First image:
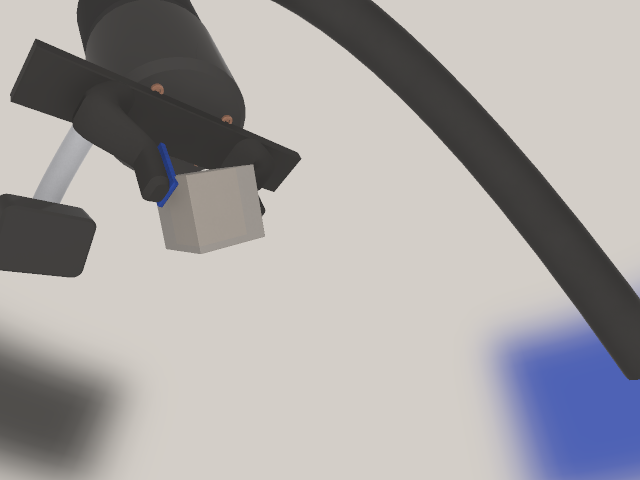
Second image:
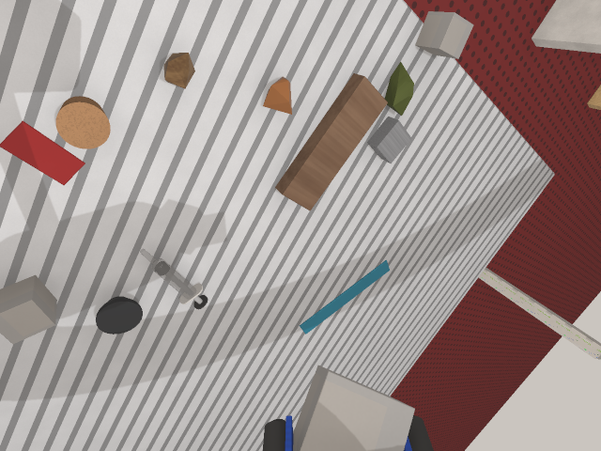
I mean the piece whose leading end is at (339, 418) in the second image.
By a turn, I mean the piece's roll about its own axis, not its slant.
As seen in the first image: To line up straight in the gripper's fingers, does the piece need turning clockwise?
yes

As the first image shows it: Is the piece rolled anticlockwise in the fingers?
yes

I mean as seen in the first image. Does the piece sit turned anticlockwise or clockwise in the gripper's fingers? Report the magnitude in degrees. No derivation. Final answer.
24.3° anticlockwise

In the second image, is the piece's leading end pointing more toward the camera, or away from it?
away

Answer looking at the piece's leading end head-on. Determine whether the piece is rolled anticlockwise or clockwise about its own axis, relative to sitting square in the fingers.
anticlockwise
